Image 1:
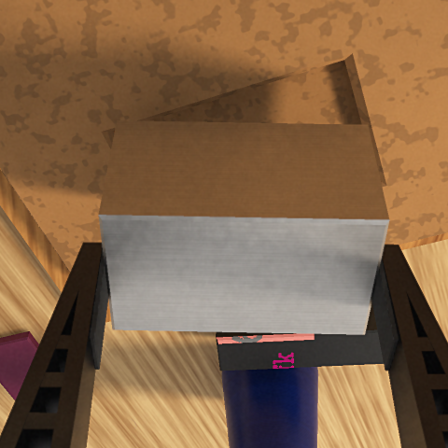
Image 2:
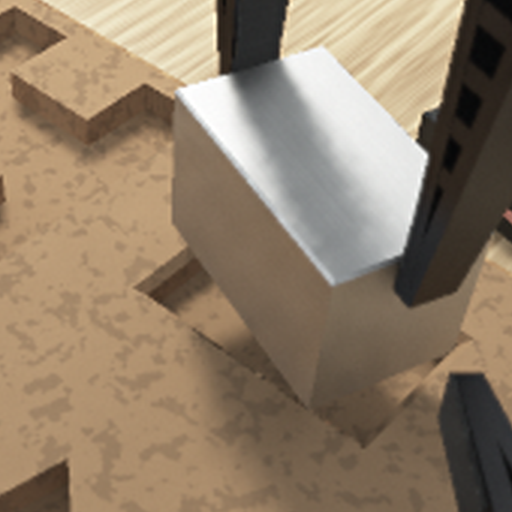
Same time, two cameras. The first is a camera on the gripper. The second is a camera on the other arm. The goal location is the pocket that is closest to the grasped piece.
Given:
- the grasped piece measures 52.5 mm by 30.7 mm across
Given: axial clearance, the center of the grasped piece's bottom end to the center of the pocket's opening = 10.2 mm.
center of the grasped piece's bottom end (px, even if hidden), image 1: (239,180)
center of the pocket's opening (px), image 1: (247,159)
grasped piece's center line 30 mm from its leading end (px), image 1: (240,272)
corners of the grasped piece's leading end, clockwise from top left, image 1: (120,121), (364,125), (346,232), (129,228)
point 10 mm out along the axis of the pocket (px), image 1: (248,185)
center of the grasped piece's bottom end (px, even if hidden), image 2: (305,286)
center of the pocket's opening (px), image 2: (301,313)
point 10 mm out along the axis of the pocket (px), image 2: (306,278)
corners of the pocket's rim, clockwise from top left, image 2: (146,288), (249,208), (460,339), (361,436)
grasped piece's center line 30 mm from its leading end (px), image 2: (325,162)
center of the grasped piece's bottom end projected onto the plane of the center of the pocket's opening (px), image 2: (299,322)
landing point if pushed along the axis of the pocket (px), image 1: (239,153)

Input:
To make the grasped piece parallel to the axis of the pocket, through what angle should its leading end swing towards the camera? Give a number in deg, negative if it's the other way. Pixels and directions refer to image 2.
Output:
0

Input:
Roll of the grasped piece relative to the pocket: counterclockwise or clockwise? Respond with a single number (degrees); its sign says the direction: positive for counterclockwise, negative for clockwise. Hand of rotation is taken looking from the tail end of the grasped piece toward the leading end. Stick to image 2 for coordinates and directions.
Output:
-21

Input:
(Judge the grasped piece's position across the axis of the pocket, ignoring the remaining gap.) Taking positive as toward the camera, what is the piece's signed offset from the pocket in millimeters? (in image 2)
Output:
+2.5 mm

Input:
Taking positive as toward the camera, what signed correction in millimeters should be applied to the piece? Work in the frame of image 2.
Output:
-2.5 mm

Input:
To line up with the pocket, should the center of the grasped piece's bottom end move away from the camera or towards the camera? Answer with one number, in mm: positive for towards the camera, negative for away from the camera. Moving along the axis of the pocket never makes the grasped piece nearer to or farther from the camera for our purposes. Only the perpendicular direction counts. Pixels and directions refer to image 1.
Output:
-1.6

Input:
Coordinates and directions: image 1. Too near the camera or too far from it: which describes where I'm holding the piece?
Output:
Too near the camera.
